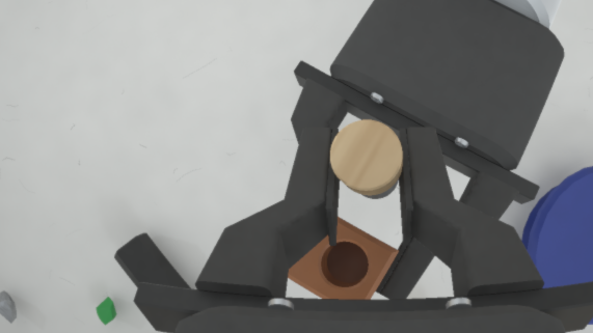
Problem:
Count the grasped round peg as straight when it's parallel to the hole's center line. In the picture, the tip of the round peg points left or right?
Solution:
right
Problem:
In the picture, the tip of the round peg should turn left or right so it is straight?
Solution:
left
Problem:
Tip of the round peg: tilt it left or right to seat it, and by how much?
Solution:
Left by 2°
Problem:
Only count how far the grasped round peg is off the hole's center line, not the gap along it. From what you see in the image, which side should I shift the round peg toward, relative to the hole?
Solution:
The left
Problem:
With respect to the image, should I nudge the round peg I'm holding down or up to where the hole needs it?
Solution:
down
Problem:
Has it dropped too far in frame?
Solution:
No
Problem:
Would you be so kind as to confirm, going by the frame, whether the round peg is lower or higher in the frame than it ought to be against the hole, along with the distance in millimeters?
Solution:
Higher, 29.4 mm
